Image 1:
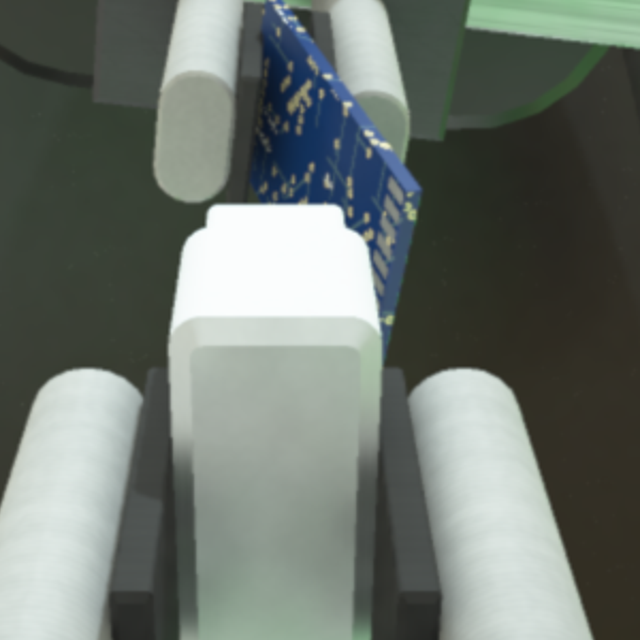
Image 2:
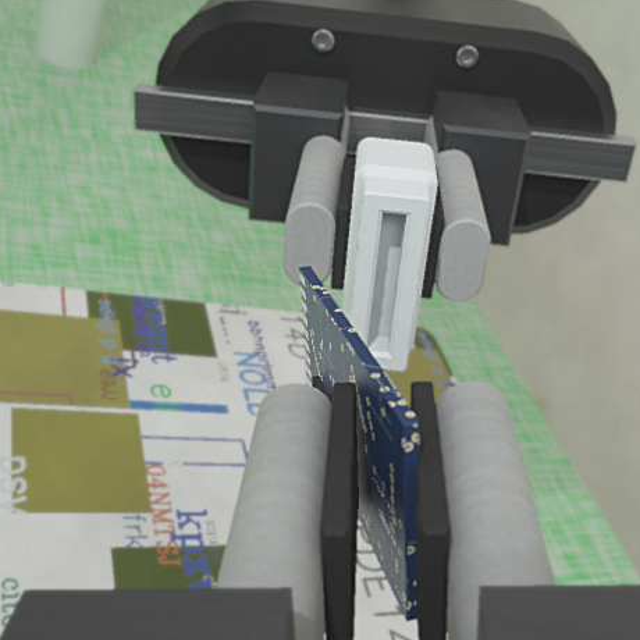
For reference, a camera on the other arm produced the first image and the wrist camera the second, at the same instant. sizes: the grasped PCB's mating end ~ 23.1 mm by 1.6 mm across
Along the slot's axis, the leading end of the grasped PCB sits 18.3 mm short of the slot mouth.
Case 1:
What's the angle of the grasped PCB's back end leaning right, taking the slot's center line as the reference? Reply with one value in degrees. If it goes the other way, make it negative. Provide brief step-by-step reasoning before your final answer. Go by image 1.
Tip at (391, 297)
30 mm back along its center line: (301, 152)
If it were straight, that would be at (371, 185)
The difference has a component of 66.9 px left
At about 8.77 px/mm, that's 66.9 / 8.77 = 7.6 mm
Its back end leans asin(7.6 / 30) = 15° that way, so its tip points right
Final answer: -15
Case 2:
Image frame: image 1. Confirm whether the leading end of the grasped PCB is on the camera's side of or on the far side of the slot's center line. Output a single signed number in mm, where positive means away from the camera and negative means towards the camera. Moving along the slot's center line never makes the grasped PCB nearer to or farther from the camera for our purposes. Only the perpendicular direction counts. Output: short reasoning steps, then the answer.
Image 1: tip at (391, 297), slot at (275, 383)
Image 2: tip at (309, 341), slot at (385, 287)
Let g be the gap along the axis, d the offset away from image 1's camera, and s the offset to the right in image 1
s ≈ 10.9 mm
In image 1 it looks 8.2 mm out along the axis: 0.49 g - 0.87 d + 0.09 s = 8.2
In image 2 it looks 7.9 mm out along the axis: 0.45 g + 0.87 d - 0.19 s = 7.9
Solving: g = 18.3 mm, d = 2.0 mm
Final answer: 2.0
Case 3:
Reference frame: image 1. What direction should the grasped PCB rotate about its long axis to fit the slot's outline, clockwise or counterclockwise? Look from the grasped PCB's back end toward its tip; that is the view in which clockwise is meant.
clockwise
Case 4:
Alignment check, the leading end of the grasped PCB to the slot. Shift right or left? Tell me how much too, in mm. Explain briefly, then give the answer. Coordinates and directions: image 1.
Tip at (391, 297), slot at (275, 383)
Gap along the axis ≈ 18.3 mm
Pushed straight in, it lands at (408, 392)
Its miss has a component of 131.5 px right
Scale that way ≈ 12.01 px/mm
Offset = 131.5 / 12.01 = 10.9 mm
Final answer: 10.9 mm left
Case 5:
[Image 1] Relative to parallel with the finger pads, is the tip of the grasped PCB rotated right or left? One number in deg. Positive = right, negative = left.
16
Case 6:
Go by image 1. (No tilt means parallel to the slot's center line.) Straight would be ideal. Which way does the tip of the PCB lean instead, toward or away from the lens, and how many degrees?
Away from the lens, 11°
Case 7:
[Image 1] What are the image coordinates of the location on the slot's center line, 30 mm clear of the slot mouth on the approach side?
(275, 241)
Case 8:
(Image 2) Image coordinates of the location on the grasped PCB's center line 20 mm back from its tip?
(342, 401)
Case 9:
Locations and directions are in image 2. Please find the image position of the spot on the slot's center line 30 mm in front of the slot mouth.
(385, 388)
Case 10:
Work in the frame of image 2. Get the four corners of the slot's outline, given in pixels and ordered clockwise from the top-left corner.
(382, 213), (407, 216), (388, 354), (366, 352)
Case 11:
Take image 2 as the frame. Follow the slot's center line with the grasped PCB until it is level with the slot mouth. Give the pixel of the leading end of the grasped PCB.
(317, 285)
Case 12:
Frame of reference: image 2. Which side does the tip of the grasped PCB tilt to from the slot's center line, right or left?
left
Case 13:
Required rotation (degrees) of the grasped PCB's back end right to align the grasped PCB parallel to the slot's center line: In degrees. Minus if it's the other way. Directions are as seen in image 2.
-16
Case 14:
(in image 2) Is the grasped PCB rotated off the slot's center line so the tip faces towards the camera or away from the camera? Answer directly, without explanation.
away
